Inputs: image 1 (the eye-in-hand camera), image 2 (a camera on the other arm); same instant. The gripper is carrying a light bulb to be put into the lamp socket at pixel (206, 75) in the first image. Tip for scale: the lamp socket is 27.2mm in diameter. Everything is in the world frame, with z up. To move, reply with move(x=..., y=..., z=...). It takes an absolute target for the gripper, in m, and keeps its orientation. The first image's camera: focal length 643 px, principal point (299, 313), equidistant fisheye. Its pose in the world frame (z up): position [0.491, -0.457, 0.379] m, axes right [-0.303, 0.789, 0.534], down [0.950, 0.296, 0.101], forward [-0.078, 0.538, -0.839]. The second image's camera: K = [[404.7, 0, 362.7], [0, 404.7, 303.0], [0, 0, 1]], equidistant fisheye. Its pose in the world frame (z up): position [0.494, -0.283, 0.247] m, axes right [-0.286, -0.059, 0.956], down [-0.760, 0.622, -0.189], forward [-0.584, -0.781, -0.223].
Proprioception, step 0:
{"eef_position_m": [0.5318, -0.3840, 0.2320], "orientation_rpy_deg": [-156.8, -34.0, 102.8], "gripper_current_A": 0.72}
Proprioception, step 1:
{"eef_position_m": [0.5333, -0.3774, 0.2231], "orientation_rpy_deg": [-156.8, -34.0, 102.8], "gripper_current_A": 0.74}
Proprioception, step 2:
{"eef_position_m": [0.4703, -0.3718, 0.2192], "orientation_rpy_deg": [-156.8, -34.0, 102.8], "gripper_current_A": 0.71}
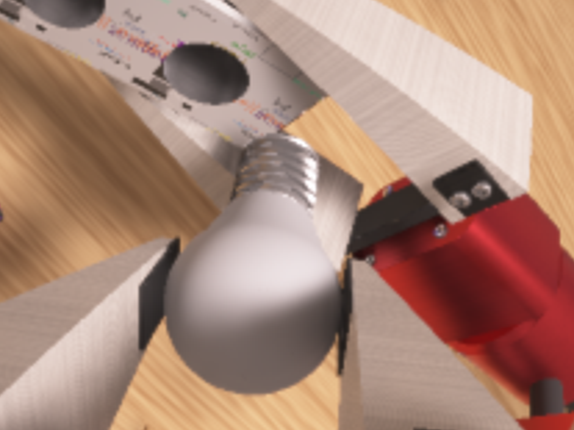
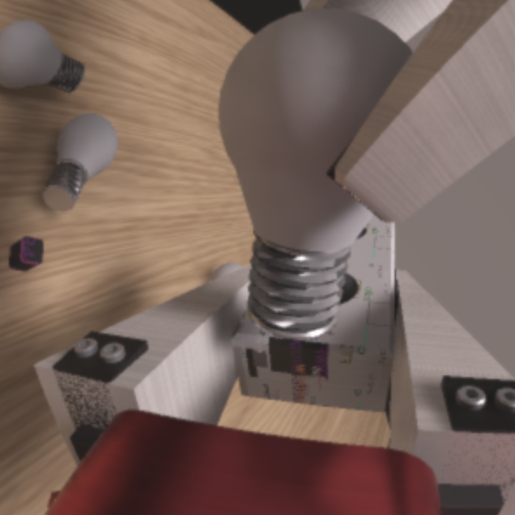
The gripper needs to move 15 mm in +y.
move(x=0.4703, y=-0.3568, z=0.2192)
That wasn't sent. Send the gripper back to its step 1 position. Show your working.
Now at [0.4703, -0.3718, 0.2192]
Move by [0.0630, -0.0056, 0.0039]
x: 0.4703 + 0.0630 = 0.5333
y: -0.3718 - 0.0056 = -0.3774
z: 0.2192 + 0.0039 = 0.2231
=> move(x=0.5333, y=-0.3774, z=0.2231)
